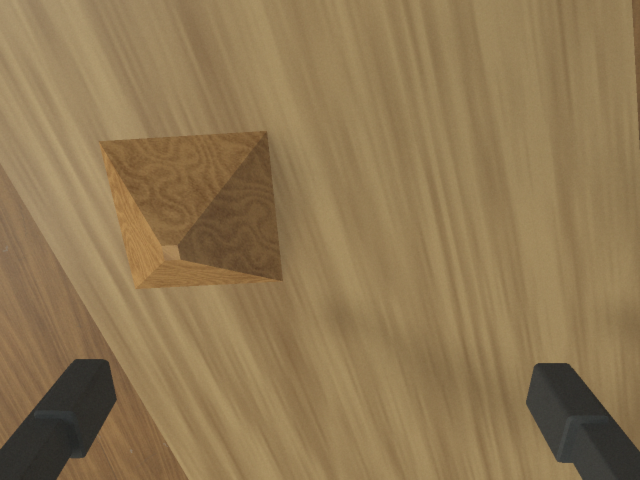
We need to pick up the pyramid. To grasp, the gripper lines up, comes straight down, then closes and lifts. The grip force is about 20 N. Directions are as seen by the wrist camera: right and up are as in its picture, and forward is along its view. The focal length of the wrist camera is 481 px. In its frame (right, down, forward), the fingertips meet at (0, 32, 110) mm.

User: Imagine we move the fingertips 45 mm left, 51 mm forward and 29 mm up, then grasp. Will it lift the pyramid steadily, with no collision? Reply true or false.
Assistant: false

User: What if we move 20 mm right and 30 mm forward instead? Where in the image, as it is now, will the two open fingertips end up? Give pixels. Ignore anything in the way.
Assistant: (226, 350) and (553, 352)

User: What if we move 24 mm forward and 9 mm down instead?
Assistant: (150, 388) and (491, 391)

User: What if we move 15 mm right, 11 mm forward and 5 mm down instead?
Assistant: (190, 387) and (569, 390)

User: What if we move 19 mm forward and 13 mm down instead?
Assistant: (144, 408) and (497, 411)
